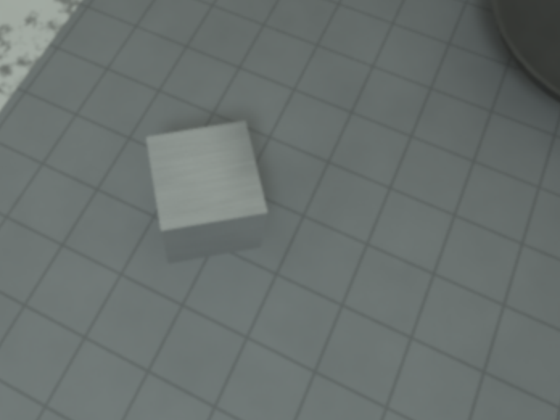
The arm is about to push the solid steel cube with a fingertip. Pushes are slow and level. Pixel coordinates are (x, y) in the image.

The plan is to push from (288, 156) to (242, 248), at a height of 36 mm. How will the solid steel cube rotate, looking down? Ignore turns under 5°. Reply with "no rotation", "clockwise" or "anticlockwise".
clockwise
